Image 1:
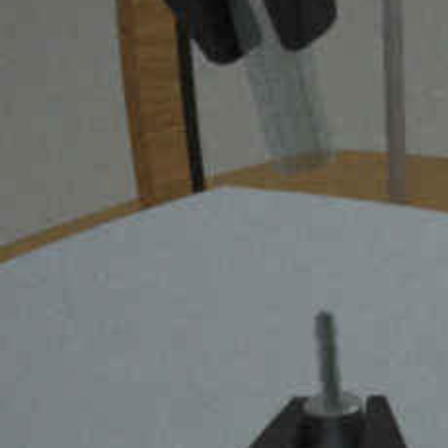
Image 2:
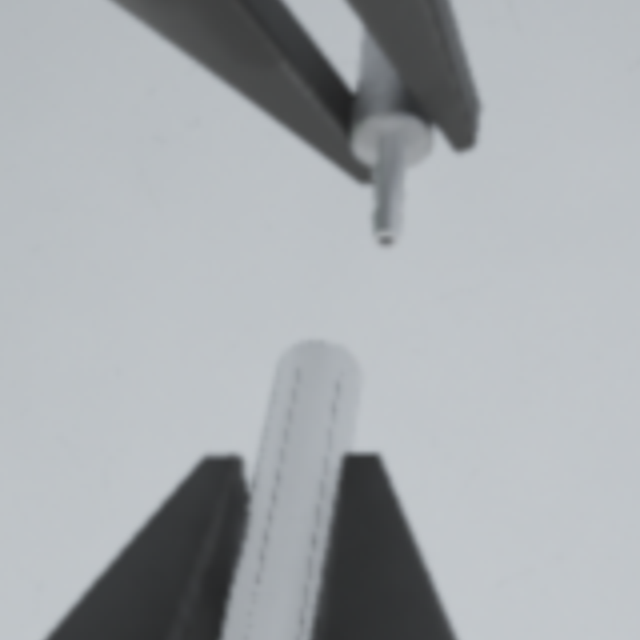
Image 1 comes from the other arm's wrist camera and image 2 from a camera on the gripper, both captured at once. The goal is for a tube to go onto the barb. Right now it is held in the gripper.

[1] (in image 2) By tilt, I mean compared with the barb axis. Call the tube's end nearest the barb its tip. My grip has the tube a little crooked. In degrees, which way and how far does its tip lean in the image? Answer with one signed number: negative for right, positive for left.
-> -3°
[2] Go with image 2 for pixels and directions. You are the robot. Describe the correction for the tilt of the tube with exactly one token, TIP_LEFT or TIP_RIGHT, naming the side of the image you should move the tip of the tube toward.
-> TIP_LEFT
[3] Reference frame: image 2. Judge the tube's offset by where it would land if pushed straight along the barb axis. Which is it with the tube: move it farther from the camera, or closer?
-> Move it farther from the camera, 9.3 mm.
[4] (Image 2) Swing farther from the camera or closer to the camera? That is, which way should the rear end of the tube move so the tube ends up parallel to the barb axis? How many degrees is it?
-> farther, 17°
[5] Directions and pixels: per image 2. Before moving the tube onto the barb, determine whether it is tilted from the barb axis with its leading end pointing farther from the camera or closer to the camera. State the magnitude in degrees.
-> farther, 17°
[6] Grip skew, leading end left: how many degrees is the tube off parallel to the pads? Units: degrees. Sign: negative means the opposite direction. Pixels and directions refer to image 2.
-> -1
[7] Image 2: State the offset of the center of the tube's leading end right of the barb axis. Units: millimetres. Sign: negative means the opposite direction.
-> -7.5
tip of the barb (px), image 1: (324, 313)
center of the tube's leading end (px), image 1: (305, 163)
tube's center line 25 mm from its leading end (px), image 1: (270, 23)
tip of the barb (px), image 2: (386, 240)
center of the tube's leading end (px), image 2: (319, 374)
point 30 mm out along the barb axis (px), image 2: (376, 416)
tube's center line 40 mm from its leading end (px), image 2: (277, 615)
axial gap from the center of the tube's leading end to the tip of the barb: 30.4 mm
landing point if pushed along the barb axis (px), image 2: (335, 193)
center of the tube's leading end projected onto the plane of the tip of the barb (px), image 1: (318, 331)
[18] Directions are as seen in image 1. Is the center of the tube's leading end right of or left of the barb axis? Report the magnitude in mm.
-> left, 1.5 mm
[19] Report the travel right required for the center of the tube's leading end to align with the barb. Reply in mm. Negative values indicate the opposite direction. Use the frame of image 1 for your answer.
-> 1.5
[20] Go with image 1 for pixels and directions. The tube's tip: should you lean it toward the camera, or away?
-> toward
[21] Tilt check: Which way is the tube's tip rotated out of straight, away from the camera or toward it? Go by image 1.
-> The tip is rotated 14° away from the camera.
